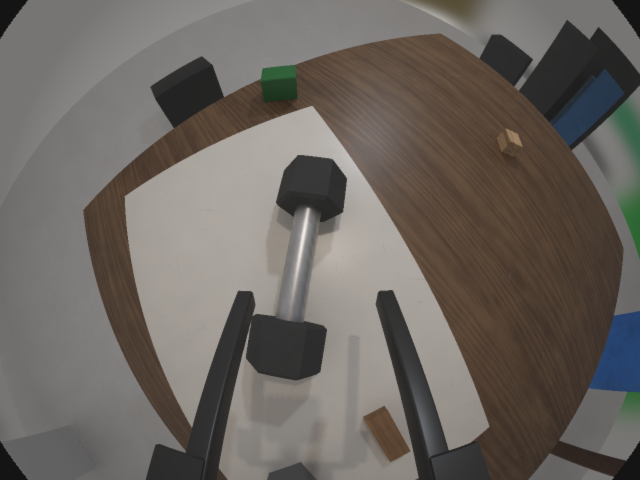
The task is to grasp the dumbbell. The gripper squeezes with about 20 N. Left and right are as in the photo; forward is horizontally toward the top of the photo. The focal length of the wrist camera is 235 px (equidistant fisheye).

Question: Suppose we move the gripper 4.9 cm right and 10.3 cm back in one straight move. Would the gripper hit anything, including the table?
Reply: No.

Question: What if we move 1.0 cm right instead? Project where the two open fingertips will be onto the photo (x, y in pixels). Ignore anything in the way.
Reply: (270, 298) and (391, 296)

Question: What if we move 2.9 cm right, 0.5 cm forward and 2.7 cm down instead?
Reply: (306, 293) and (404, 290)
